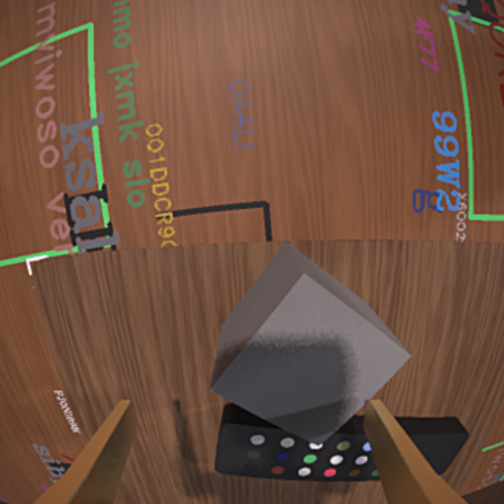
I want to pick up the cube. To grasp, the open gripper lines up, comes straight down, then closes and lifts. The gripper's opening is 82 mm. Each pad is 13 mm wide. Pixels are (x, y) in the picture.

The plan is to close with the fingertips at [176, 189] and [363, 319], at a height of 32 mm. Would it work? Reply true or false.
false
